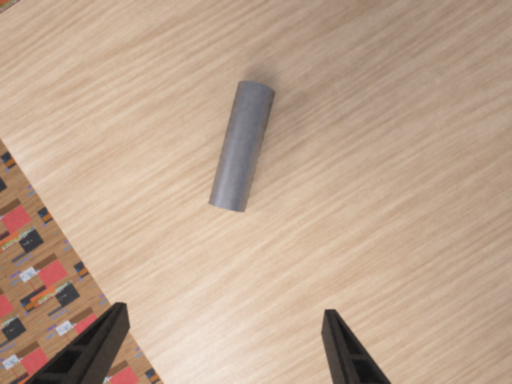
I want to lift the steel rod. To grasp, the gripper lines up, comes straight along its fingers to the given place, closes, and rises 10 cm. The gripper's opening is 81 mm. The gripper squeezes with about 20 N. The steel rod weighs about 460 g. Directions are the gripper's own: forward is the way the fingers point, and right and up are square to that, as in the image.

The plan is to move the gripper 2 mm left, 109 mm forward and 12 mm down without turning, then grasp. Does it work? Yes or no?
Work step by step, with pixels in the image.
Open fingertips: [184, 220] and [289, 224]
Their height above the table: 13 mm
Way in: clear.
Between the pads: nothing. They close 2 mm to the side of it.
Answer: No
